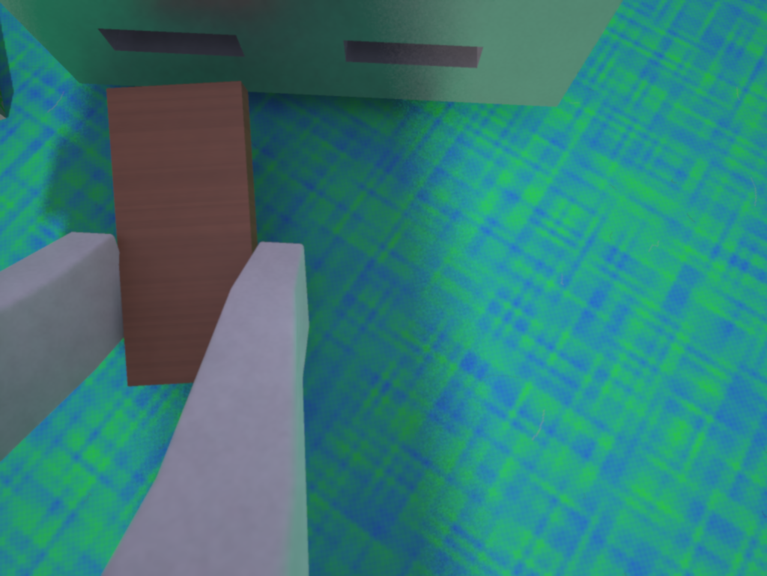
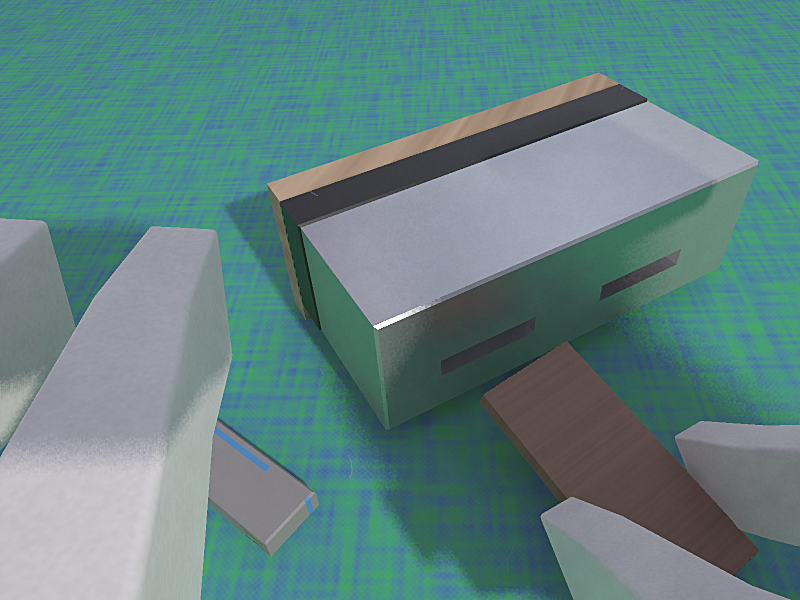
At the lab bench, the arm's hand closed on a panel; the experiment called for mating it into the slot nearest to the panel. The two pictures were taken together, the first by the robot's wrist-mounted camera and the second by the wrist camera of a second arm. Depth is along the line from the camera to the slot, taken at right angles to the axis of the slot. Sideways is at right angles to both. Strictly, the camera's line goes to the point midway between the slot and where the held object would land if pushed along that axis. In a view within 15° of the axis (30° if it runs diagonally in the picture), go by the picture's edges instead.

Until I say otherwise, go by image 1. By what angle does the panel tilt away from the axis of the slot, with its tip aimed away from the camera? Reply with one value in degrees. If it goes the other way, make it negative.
-9
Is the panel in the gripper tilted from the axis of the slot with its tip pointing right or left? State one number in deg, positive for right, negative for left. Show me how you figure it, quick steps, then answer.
Tip at [178, 89]
50 mm back along its center line: [193, 305]
If it were straight, that would be at [138, 301]
The difference has a component of 57.9 px right
At about 5.12 px/mm, that's 57.9 / 5.12 = 11.3 mm
Its tail end leans asin(11.3 / 50) = 13° that way, so its tip points left
Answer: -13
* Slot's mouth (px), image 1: [173, 43]
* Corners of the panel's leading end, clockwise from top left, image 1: [106, 87], [241, 80], [247, 90], [119, 97]
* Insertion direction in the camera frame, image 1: [0.05, -0.97, 0.23]
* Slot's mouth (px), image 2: [489, 346]
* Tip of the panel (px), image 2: [523, 370]
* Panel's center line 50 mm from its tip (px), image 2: [658, 526]
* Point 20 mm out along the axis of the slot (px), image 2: [532, 394]
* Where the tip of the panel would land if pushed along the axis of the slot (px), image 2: [498, 342]
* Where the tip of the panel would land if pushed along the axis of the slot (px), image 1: [187, 45]
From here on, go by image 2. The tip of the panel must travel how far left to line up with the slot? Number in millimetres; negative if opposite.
+2.5
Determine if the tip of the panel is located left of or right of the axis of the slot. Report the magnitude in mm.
Right, 2.5 mm
